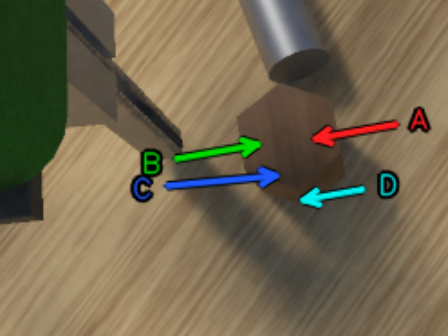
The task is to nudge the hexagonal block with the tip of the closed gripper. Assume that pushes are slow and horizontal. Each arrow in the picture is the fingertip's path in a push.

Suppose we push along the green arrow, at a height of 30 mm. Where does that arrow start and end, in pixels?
From (176, 158) to (257, 144)

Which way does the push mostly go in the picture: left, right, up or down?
right

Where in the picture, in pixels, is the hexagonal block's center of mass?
(294, 148)

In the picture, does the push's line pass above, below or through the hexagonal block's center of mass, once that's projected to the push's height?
Through it

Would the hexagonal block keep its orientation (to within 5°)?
Yes
